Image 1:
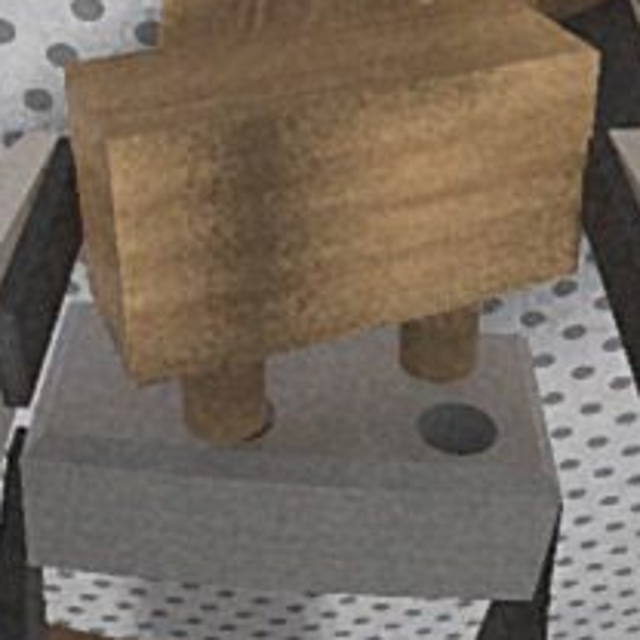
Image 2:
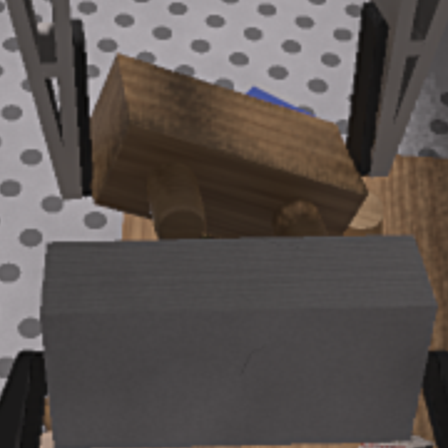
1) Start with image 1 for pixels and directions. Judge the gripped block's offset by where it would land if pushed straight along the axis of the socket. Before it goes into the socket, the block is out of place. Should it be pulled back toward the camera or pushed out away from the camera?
Pushed out
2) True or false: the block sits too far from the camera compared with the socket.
False
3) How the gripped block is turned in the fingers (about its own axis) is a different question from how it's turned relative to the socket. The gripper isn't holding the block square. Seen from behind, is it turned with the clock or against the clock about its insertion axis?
It's turned against the clock.
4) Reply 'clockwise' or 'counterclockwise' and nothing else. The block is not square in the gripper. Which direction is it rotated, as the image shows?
counterclockwise
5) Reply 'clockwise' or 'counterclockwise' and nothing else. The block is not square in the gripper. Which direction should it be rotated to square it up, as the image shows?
clockwise
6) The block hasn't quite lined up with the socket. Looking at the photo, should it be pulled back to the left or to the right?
It should be pulled back to the right.
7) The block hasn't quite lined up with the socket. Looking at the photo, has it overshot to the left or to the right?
It has overshot to the left.
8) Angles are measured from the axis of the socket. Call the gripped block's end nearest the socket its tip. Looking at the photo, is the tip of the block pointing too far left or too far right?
It's pointing too far right.
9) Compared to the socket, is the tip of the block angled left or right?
Right.
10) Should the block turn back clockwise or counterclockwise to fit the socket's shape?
clockwise
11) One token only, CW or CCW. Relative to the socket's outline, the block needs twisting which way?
CW
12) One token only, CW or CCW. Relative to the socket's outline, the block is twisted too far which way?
CCW
